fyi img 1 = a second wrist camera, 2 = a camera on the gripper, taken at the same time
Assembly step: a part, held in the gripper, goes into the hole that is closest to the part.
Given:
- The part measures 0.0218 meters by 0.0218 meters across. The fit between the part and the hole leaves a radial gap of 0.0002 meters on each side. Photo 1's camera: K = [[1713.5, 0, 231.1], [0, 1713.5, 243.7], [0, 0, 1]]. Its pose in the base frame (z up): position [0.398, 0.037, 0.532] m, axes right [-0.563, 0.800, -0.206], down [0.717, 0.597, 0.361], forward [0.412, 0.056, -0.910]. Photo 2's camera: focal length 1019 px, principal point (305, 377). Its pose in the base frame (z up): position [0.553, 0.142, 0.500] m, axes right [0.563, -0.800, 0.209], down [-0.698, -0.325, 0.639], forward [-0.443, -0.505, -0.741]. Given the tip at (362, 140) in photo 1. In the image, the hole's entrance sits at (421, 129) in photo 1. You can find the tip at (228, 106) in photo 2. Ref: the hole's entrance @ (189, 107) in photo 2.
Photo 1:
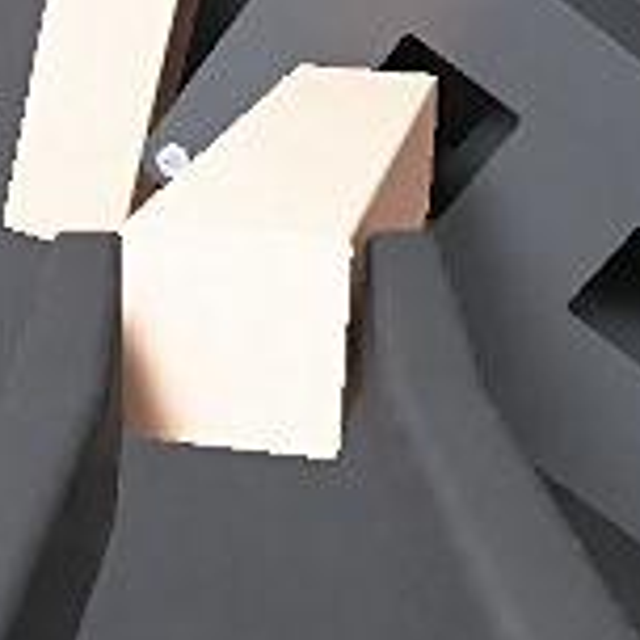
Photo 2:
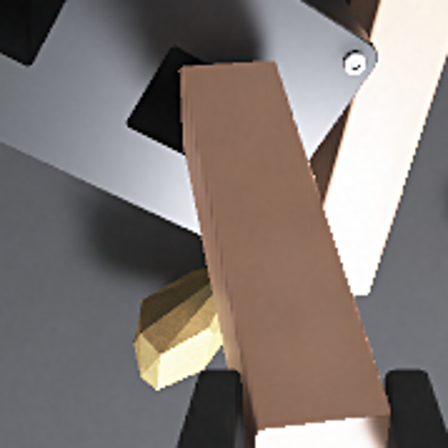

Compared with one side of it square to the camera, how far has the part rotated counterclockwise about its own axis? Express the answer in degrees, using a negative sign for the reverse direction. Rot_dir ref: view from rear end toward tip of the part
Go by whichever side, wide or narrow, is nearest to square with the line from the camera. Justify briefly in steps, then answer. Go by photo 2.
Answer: Across its tip, its midline runs from (181, 109) to (275, 102)
Square to the camera, that would run from (182, 117) to (274, 94)
So it's rolled about 12° clockwise
=> -12
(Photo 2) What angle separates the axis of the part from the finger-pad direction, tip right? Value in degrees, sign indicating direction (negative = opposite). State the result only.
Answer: -11
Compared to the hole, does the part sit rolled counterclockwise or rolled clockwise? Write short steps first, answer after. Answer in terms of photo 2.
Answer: Across its tip, its midline runs from (181, 109) to (275, 102)
Matched to the hole, that would run from (188, 85) to (267, 125)
So it's rolled about 34° counterclockwise
=> Counterclockwise
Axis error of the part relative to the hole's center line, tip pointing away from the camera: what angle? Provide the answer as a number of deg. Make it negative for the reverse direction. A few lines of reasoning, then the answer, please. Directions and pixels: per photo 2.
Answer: If it were straight, the part would be seen about 27° from end-on
It's seen about 34° from end-on
Its rear end leans 34 - 27 = 7° farther from the camera, so its tip points closer to the camera
=> -7
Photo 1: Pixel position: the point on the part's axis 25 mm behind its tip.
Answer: (340, 173)
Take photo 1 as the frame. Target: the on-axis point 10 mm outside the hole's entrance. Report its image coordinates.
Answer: (414, 149)
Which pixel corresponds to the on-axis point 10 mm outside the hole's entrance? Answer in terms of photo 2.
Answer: (195, 127)
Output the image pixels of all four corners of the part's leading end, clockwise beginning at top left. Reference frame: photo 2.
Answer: (179, 66), (276, 60), (274, 142), (183, 149)
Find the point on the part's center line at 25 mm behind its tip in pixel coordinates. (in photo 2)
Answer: (245, 171)
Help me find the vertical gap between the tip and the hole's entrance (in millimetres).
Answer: 3.5
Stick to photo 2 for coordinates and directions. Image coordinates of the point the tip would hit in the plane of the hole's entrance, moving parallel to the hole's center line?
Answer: (226, 99)
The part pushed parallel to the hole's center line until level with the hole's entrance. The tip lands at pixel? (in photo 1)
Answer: (365, 133)
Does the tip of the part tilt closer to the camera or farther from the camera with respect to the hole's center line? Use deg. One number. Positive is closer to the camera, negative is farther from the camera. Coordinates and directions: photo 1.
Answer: -7
